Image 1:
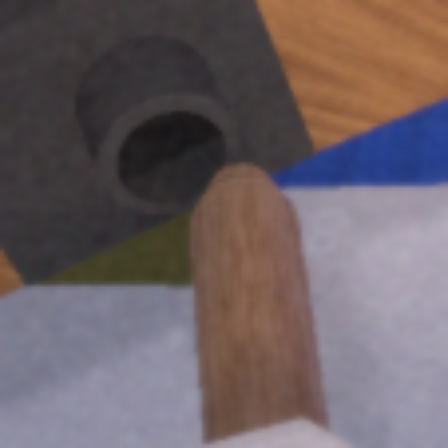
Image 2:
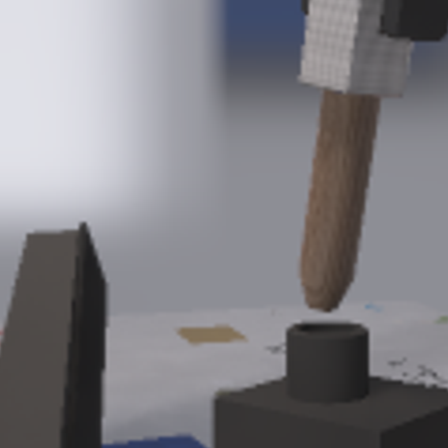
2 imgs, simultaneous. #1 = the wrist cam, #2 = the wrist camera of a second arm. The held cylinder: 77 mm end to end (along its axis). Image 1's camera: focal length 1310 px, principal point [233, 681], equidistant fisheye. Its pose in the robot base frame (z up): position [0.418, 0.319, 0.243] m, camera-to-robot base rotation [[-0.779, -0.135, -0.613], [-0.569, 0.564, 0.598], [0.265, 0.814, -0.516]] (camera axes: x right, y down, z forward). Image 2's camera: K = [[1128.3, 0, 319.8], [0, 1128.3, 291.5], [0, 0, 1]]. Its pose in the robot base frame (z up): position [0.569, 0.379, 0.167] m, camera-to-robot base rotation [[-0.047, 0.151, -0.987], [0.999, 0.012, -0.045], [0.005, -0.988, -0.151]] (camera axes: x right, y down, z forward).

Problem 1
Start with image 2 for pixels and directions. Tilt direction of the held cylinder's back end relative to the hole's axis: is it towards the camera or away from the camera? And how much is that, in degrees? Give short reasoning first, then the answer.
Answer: If it were straight, the held cylinder would be seen about 81° from end-on
It's seen about 71° from end-on
Its back end leans 81 - 71 = 10° towards the camera, so its leading end points away from the camera
Answer: Towards, 10°
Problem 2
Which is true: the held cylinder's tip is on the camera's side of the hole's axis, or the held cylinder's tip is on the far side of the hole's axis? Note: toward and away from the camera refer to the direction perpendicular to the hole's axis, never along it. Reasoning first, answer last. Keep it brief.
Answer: Image 2: leading end at [321, 306], hole at [327, 328]
Image 1: leading end at [240, 186], hole at [171, 158]
Let g be the gap along the axis, d the offset away from image 2's camera, and s the offset to the right in image 2
s ≈ -1.3 mm
In image 2 it looks 4.4 mm out along the axis: 0.98 g + 0.18 d = 4.4
In image 1 it looks 5.6 mm across the axis (right is positive): 0.63 d - 0.77 s = 5.6
Solving: g = 3.1 mm, d = 7.3 mm
Answer: Far side
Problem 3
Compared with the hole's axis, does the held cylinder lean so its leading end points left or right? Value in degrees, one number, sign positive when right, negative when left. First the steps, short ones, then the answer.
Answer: Leading end at [321, 306]
50 mm back along its center line: [356, 61]
If it were straight, that would be at [323, 57]
The difference has a component of 33.3 px right
At about 5.14 px/mm, that's 33.3 / 5.14 = 6.5 mm
Its back end leans asin(6.5 / 50) = 7° that way, so its leading end points left
Answer: -7
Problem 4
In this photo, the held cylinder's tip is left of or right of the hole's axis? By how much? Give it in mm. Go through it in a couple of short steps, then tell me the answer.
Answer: Leading end at [321, 306], hole at [327, 328]
Gap along the axis ≈ 3.1 mm
Pushed straight in, it lands at [321, 321]
Its miss has a component of 6.2 px left
Scale that way ≈ 4.95 px/mm
Offset = 6.2 / 4.95 = 1.3 mm
Answer: Left, 1.3 mm
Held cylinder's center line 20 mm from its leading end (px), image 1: [253, 307]
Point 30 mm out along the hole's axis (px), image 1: [247, 334]
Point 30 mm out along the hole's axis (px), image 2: [328, 176]
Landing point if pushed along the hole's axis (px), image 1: [232, 170]
